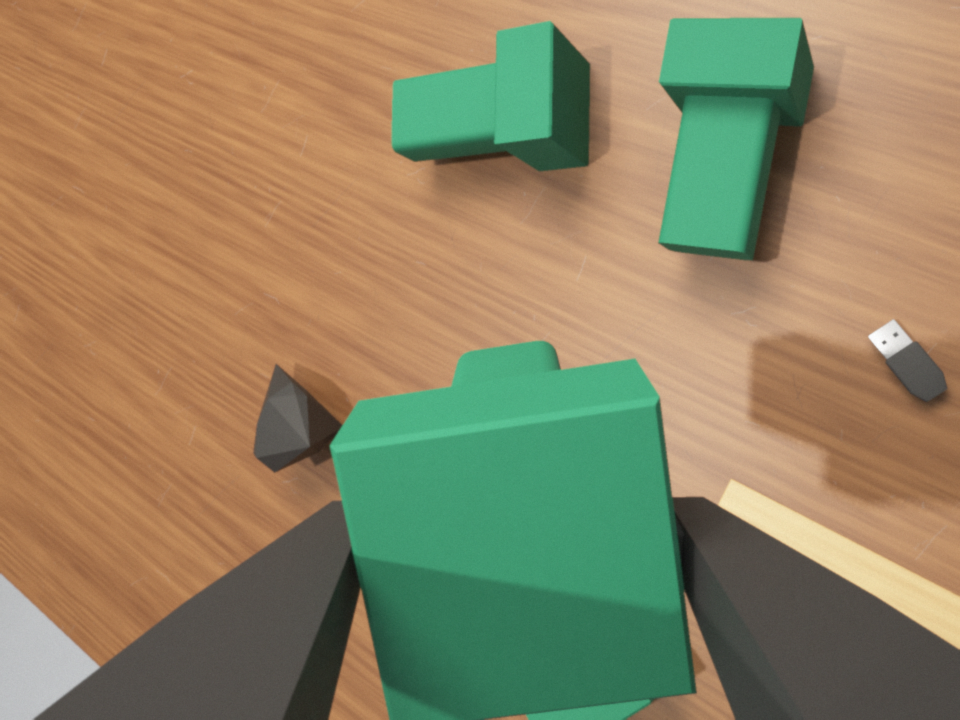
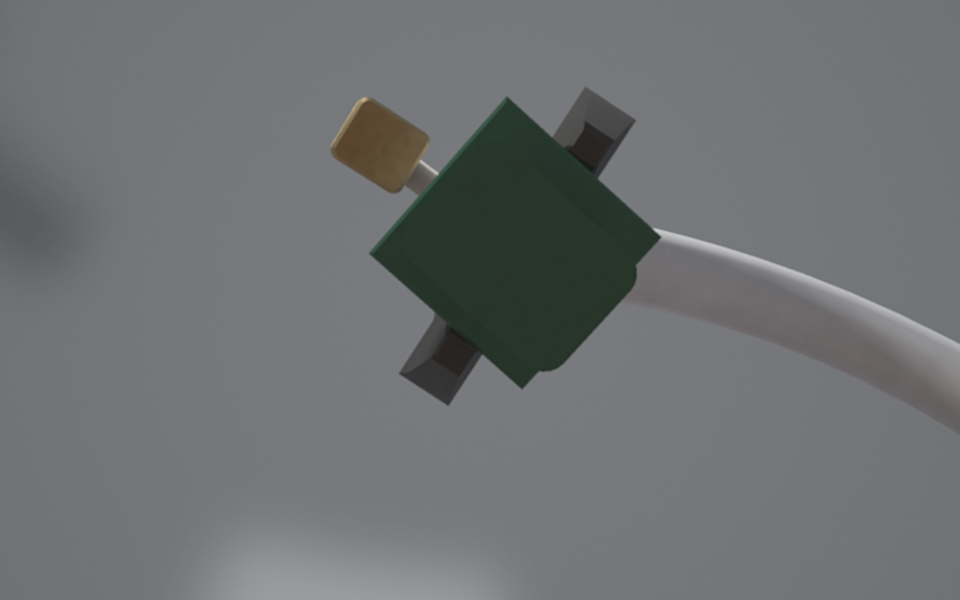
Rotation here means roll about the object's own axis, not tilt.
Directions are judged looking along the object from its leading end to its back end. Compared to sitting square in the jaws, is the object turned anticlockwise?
no
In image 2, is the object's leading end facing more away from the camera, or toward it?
toward
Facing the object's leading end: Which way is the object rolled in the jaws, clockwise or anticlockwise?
clockwise
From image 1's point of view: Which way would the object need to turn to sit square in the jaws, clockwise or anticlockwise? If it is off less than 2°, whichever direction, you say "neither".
clockwise
